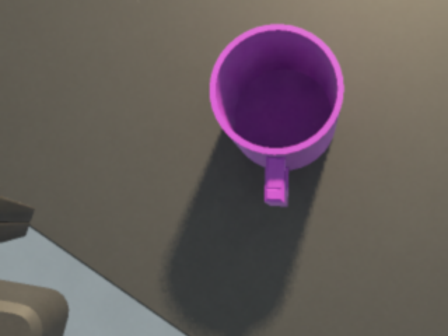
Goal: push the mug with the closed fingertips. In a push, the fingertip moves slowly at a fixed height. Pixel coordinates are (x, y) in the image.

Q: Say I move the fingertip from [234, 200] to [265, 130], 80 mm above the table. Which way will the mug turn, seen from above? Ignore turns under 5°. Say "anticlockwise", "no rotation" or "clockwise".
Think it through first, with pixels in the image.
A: In the image, it goes mostly up.
The center of mass is at [280, 114]. Projected to the push's height, it's at [277, 103].
The push's line passes through the center of mass.
Pushing up, through the center of mass, slides it with almost no turn.
Answer: no rotation
